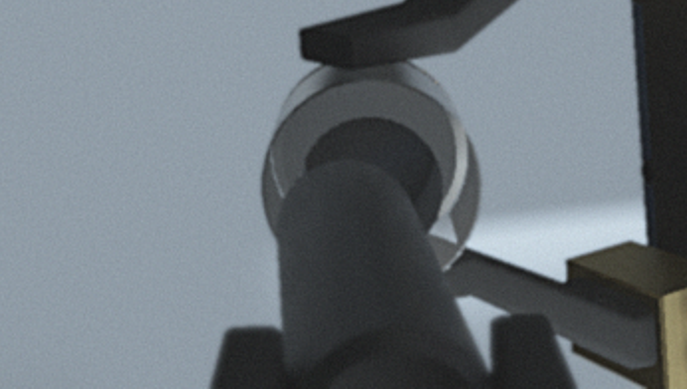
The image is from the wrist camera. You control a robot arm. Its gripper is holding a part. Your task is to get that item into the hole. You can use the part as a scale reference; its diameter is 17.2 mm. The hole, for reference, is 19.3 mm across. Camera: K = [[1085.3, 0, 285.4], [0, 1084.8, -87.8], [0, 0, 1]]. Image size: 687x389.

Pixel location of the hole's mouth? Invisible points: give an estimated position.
(370, 188)

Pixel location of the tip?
(345, 225)

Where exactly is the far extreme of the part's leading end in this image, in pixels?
(345, 282)

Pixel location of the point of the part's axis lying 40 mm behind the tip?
(383, 377)

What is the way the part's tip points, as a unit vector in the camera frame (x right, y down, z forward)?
[-0.03, -0.04, 1.00]

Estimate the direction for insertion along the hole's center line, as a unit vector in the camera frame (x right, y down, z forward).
[0.06, -0.03, 1.00]

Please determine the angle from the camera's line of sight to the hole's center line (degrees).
16°

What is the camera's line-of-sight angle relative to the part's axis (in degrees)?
19°

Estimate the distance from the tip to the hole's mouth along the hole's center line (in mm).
11.1 mm

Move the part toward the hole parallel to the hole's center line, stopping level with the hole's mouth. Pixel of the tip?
(345, 199)

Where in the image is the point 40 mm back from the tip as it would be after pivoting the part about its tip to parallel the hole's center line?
(341, 370)

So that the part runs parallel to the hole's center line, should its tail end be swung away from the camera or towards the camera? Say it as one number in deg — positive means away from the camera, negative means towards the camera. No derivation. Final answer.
-1

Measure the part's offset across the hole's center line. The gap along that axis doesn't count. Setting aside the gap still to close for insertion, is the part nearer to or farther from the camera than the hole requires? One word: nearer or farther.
farther

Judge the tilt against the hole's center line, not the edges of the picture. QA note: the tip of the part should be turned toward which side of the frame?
Right
